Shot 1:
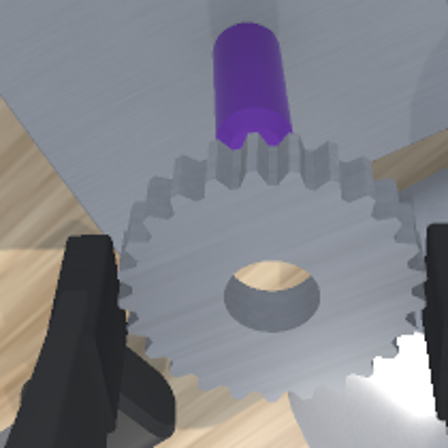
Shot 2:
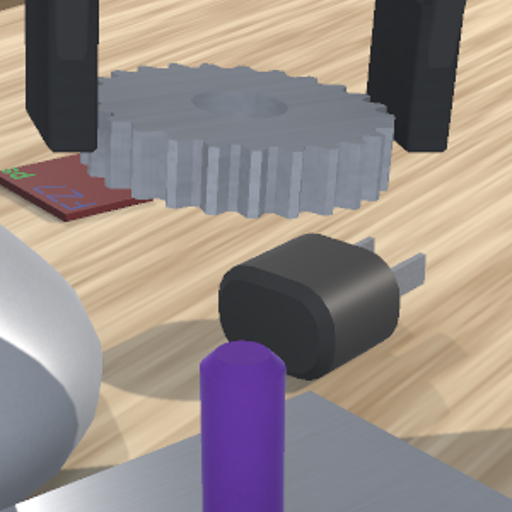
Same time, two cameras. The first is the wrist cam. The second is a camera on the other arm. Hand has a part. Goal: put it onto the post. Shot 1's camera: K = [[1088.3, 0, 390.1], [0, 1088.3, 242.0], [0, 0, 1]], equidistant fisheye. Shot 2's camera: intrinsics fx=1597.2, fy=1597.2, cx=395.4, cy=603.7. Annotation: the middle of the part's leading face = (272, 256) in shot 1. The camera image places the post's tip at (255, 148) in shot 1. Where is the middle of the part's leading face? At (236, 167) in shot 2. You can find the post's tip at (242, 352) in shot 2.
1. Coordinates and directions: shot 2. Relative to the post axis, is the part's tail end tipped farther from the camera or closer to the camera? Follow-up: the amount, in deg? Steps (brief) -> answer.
If it were straight, the part would be seen about 70° from end-on
It's seen about 73° from end-on
Its tail end leans 73 - 70 = 3° farther from the camera, so its leading end points closer to the camera
=> Farther, 3°

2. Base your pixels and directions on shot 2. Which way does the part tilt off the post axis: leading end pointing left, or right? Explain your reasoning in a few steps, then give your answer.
Leading end at (236, 167)
10 mm back along its center line: (241, 84)
If it were straight, that would be at (235, 85)
The difference has a component of 5.1 px right
At about 8.46 px/mm, that's 5.1 / 8.46 = 0.6 mm
Its tail end leans asin(0.6 / 10) = 3° that way, so its leading end points left
=> Left

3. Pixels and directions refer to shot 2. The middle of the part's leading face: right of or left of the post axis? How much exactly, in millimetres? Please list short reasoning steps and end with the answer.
Leading end at (236, 167), post at (242, 352)
Gap along the axis ≈ 25.0 mm
Pushed straight on, it lands at (237, 353)
Its miss has a component of 5.2 px left
Scale that way ≈ 7.66 px/mm
Offset = 5.2 / 7.66 = 0.7 mm
=> Left, 0.7 mm

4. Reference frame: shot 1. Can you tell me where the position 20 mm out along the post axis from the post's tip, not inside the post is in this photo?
(264, 232)

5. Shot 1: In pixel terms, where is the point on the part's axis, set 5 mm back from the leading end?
(272, 283)

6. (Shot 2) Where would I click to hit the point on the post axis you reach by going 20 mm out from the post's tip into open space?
(242, 206)

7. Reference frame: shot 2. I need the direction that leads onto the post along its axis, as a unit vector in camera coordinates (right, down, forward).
[-0.05, 0.82, 0.57]

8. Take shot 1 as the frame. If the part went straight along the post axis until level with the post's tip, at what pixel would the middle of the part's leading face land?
(260, 148)

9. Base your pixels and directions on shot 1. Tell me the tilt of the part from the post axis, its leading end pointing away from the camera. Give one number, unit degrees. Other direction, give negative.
-2

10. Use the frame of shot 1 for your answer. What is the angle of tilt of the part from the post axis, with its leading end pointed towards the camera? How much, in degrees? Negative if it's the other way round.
+2
